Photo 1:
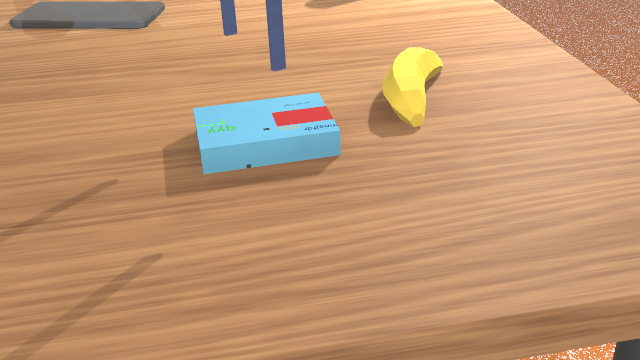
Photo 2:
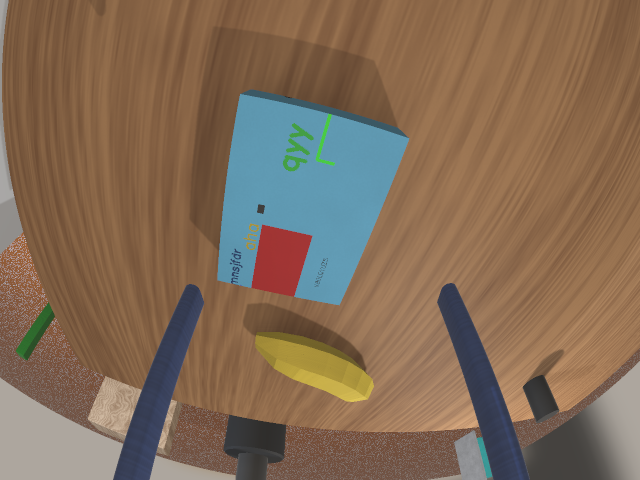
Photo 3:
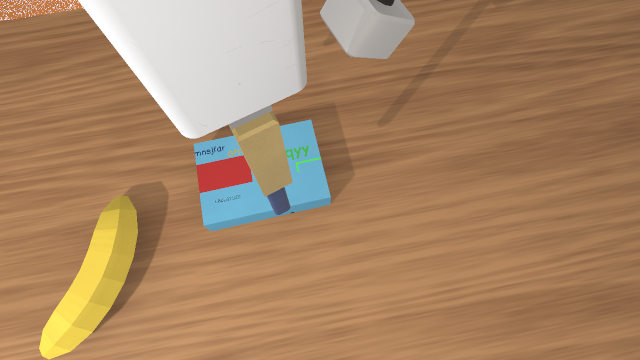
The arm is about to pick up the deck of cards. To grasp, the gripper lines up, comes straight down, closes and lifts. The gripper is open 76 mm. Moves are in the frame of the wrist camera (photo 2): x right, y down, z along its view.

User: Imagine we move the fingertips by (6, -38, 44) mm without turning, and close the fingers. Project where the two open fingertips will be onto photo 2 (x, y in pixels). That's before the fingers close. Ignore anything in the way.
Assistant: (250, 194) and (413, 194)

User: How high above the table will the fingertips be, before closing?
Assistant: 8 mm

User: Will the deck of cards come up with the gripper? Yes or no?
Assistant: No

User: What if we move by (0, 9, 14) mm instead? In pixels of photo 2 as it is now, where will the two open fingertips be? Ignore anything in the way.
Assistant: (217, 313) and (423, 312)

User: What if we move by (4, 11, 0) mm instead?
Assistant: (214, 327) and (446, 324)

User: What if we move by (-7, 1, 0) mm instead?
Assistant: (183, 296) and (418, 297)
